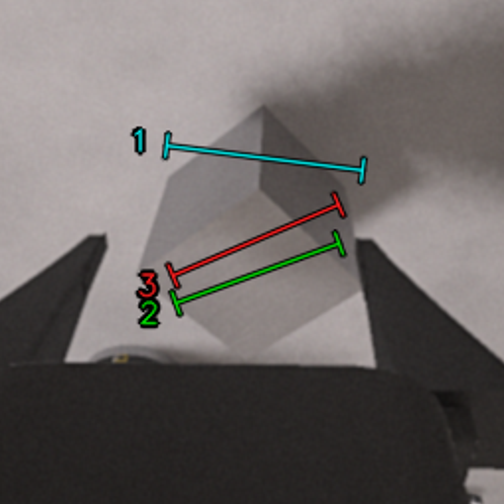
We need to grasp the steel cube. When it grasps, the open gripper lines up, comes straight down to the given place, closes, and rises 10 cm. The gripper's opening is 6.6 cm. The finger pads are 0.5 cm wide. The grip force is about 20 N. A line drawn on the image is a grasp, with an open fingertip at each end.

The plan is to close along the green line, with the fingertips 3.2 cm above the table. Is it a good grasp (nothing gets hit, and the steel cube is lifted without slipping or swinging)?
No
